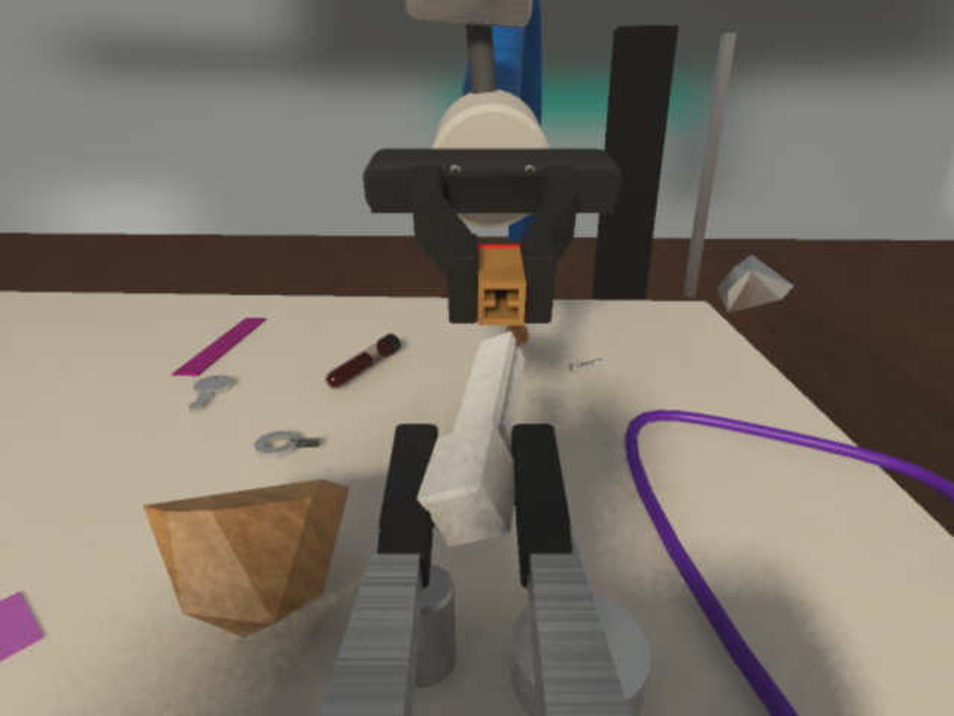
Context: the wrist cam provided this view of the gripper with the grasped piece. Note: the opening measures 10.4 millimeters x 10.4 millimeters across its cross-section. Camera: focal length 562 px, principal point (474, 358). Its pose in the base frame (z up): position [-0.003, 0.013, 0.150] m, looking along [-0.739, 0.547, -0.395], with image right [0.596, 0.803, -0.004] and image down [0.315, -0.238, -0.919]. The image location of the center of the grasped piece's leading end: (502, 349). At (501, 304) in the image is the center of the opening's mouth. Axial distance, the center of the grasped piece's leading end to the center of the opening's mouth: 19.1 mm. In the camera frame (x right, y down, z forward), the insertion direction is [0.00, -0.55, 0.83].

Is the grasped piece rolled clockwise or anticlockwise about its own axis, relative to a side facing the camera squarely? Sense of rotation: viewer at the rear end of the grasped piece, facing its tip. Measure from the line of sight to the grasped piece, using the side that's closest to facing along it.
anticlockwise

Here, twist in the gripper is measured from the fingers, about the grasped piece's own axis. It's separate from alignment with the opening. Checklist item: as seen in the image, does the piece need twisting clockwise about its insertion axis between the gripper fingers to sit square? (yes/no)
Yes

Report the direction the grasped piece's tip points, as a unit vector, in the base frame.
[-0.69, 0.71, 0.12]

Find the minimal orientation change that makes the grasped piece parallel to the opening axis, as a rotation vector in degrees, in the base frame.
[3, 2, 9]

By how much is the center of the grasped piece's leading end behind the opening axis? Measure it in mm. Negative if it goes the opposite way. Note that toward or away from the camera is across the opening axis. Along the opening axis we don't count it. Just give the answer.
+4.2

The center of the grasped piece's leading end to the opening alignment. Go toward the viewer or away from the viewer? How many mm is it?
4.2 mm toward

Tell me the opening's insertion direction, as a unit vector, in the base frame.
[-0.79, 0.59, 0.18]

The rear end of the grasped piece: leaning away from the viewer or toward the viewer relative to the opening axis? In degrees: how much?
4.1° toward

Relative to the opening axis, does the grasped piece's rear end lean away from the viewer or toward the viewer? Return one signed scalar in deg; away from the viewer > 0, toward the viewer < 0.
-4.1

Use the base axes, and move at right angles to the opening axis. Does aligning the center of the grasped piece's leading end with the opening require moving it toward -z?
no

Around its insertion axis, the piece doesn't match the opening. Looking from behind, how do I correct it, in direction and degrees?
Clockwise by 25.8°
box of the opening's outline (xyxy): [484, 289, 518, 319]
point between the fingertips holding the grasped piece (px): (474, 439)
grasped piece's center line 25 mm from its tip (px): (491, 399)
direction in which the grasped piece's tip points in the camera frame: [0.16, -0.50, 0.85]
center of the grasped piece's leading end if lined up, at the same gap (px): (504, 337)
